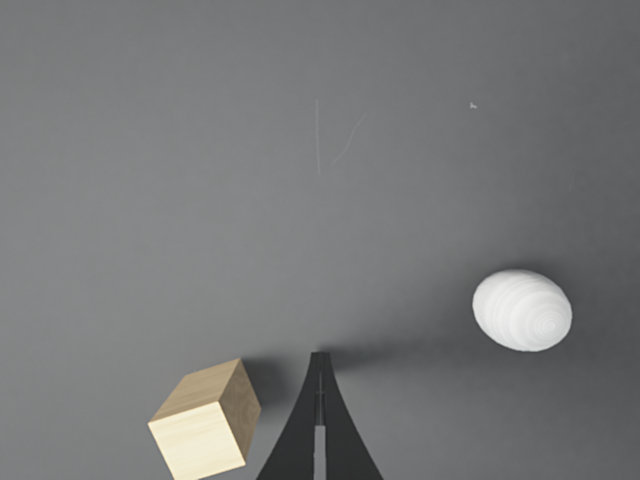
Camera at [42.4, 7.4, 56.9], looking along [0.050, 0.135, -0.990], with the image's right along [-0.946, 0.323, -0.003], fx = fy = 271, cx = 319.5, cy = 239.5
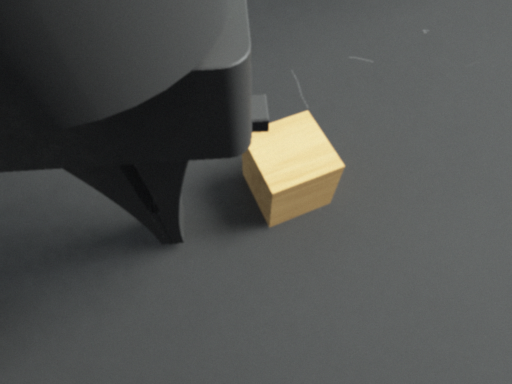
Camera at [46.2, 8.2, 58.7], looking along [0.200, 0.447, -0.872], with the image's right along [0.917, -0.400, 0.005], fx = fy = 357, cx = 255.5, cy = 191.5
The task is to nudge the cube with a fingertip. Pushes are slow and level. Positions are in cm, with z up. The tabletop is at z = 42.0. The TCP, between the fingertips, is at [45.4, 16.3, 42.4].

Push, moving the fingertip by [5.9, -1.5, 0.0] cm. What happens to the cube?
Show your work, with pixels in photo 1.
The push goes from [320, 365] to [216, 372].
In photo 1, it goes mostly left.
The center of mass is at [211, 415]. Projected to the push's height, it's at [221, 397].
The push's line passes above the center of mass.
Pushing left, above the center of mass, turns it counterclockwise.
Answer: It slides, and turns counterclockwise by about 40° (seen from above).

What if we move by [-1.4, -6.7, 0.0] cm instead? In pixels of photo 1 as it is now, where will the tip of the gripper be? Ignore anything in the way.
[304, 249]
